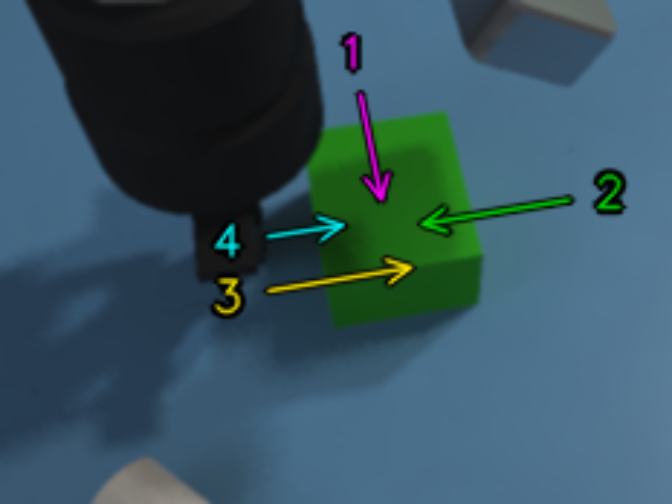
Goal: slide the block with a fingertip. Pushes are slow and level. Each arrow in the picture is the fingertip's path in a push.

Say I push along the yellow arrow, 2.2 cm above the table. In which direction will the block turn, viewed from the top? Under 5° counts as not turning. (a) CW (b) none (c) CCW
c
